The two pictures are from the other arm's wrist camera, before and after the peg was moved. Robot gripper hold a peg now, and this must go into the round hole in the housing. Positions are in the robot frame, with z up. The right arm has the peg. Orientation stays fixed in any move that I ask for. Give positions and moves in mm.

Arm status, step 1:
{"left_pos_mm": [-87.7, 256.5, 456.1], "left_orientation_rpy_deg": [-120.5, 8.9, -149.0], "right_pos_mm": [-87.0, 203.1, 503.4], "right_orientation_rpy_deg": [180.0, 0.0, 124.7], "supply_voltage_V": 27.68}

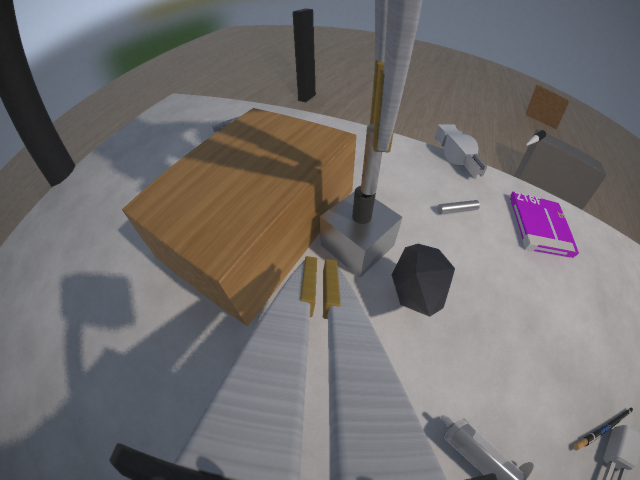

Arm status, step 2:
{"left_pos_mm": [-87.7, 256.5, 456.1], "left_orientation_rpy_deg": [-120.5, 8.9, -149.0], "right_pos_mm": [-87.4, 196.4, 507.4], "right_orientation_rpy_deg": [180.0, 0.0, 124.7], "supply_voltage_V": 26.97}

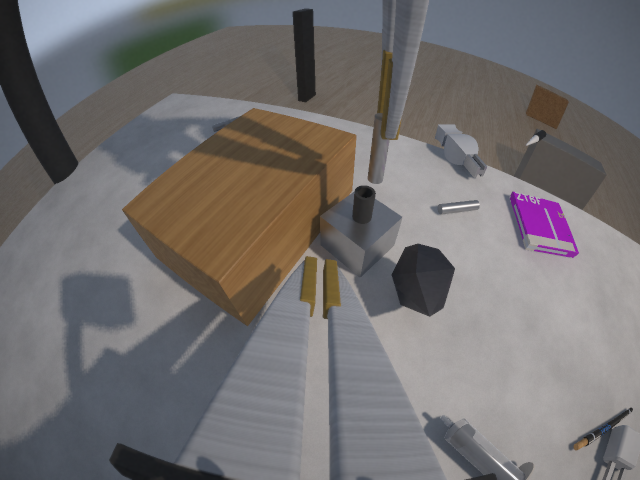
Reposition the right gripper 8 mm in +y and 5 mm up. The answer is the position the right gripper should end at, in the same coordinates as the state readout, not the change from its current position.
[-87.4, 204.4, 512.4]
